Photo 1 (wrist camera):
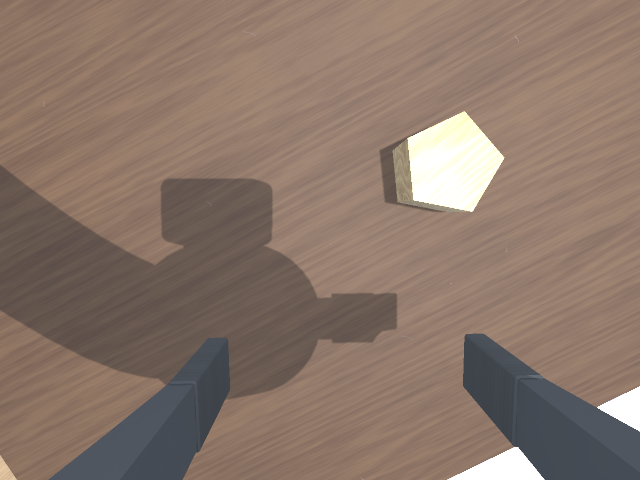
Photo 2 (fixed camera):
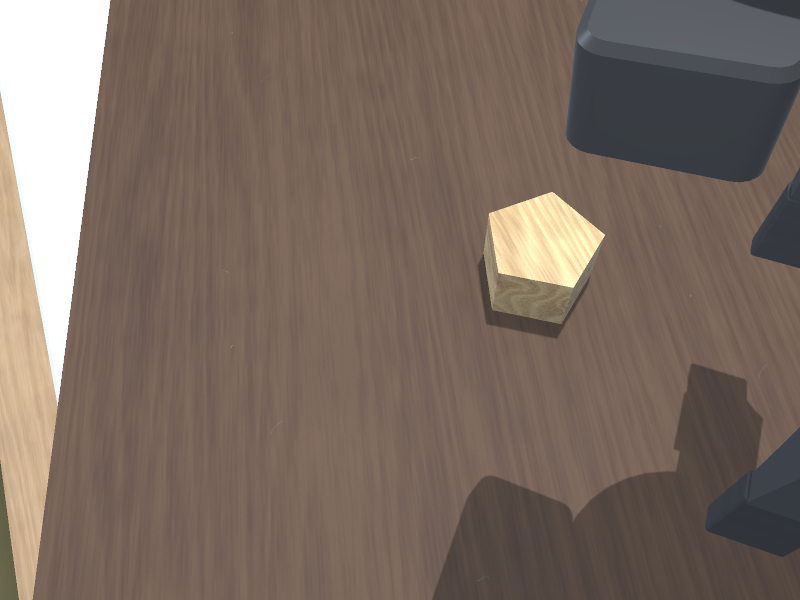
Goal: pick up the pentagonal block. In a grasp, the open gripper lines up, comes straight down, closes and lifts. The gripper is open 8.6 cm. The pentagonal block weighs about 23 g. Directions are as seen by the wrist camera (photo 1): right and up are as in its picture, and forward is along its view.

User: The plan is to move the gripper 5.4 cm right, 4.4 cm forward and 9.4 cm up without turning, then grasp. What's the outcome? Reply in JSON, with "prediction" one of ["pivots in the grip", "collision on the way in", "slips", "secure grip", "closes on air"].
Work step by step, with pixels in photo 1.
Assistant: Open fingertips: (359, 145) and (525, 143)
Their height above the table: 1.0 cm
Way in: clear.
The fingers overlap it by 1.8 cm from their tips.
Width at the pads: 4.3 cm
Once gripped, the pads press on it about 20° from head-on.
Weight: about 23 g
Center of mass: (440, 168), 1.3 cm horizontally from the middle of where it's gripped
The pads can hold that.
Answer: {"prediction": "secure grip"}
